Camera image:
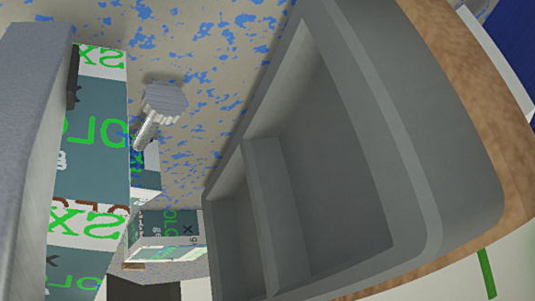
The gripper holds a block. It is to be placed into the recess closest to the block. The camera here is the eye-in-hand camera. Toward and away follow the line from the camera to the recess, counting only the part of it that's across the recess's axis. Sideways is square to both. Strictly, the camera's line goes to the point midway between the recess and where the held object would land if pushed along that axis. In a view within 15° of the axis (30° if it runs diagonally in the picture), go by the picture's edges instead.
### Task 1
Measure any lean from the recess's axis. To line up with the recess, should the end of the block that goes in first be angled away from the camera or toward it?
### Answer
toward
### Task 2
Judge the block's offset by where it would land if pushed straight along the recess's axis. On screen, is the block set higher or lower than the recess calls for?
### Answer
higher
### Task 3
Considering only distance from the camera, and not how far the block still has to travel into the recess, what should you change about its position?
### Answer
Move it closer to the camera
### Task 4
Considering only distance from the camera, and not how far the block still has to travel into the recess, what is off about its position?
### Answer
It is too far from the camera
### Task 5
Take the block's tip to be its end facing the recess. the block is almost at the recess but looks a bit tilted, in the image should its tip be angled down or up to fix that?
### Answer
its tip should be angled up.
